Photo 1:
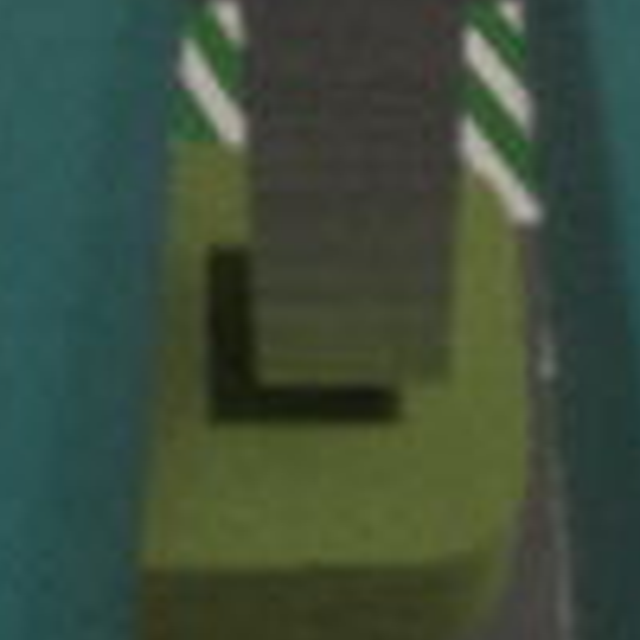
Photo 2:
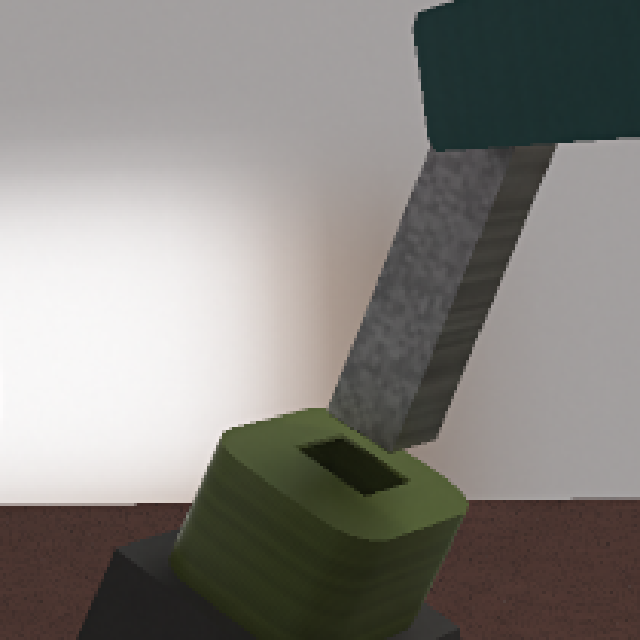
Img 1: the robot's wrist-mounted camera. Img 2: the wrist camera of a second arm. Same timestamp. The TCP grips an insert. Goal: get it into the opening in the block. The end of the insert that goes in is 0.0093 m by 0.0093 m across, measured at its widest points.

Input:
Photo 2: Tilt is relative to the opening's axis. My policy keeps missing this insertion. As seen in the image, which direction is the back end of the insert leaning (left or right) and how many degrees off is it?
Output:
Left, 3 degrees
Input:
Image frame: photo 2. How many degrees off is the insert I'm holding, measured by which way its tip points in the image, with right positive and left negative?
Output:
3°
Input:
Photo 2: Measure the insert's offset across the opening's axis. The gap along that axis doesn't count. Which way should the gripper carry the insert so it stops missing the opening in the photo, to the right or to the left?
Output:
It should carry it to the left.
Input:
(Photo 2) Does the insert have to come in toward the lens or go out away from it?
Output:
in
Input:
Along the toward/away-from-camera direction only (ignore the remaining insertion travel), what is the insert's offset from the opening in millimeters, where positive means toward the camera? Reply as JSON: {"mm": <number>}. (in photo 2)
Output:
{"mm": -2.2}
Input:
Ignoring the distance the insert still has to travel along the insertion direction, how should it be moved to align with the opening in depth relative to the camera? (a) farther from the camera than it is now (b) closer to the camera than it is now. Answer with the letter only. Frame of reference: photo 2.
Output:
b
